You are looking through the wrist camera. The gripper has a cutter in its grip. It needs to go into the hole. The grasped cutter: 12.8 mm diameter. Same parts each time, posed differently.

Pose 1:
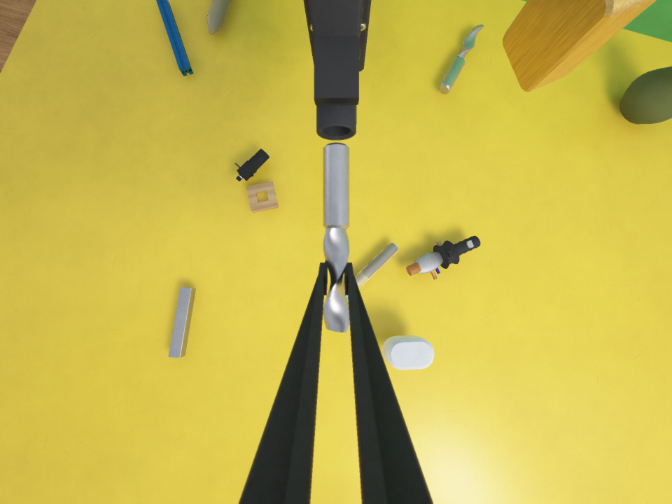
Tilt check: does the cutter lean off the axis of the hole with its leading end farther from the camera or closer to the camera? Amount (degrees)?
0 degrees
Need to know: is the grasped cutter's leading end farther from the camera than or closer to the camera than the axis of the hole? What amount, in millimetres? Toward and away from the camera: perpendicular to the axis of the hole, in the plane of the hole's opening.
Closer, 3.7 mm
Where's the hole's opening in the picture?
(336, 133)
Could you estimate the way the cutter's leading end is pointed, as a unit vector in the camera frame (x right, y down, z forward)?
[0.00, -1.00, 0.00]

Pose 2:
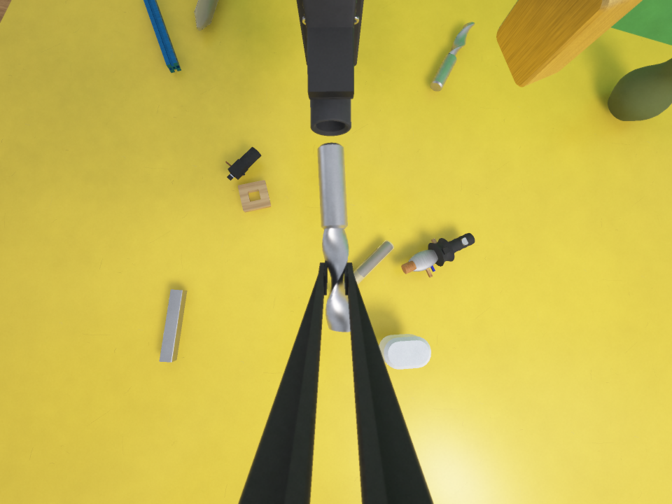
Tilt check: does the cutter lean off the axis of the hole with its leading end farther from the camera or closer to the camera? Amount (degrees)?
0 degrees
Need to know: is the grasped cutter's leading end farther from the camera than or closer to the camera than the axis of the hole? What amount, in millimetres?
0.0 mm
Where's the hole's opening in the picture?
(330, 128)
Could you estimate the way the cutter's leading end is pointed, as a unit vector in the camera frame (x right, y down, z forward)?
[-0.05, -1.00, 0.00]
